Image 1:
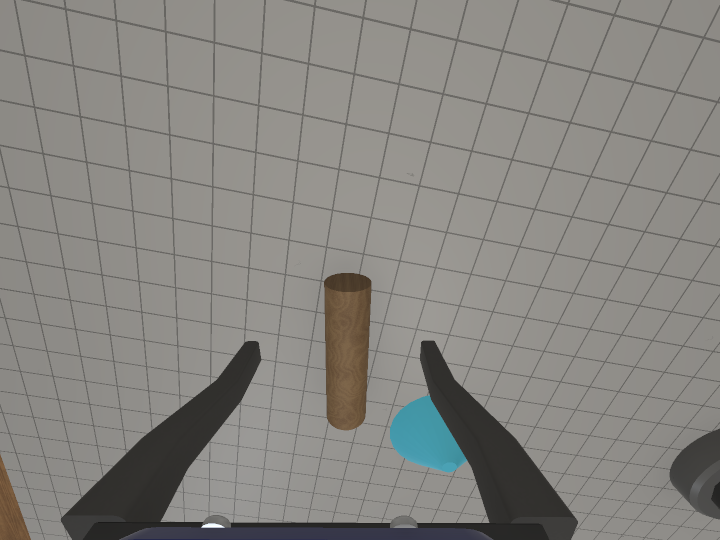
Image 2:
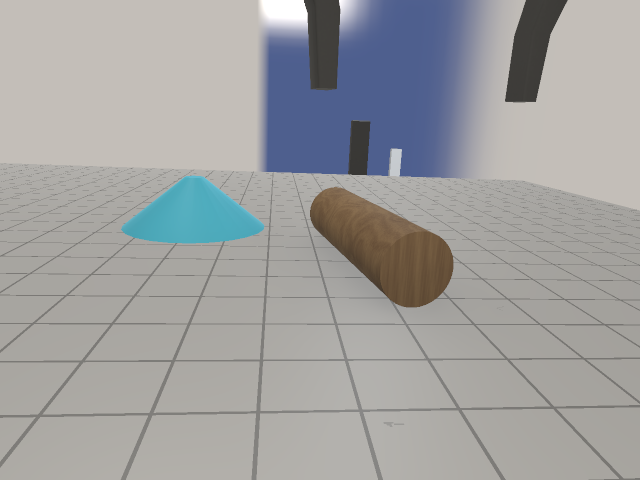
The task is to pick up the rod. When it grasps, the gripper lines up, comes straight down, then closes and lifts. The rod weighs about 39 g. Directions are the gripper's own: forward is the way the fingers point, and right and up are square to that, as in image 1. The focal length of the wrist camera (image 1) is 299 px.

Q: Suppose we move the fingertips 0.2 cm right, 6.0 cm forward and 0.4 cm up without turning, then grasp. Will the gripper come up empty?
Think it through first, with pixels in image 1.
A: Open fingertips: [294, 283] and [405, 283]
Their height above the table: 1.3 cm
Way in: clear.
The fingers overlap it by 1.5 cm from their tips.
Width at the pads: 2.7 cm
Once gripped, the pads press on it head-on.
Weight: about 39 g
Center of mass: [347, 354], 5.0 cm horizontally from the middle of where it's gripped
The pads can hold that.
Answer: No.

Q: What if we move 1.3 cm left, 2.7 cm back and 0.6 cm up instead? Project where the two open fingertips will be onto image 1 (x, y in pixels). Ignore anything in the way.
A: [192, 388] and [397, 387]

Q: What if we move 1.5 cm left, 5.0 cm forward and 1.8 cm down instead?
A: [265, 324] and [377, 323]
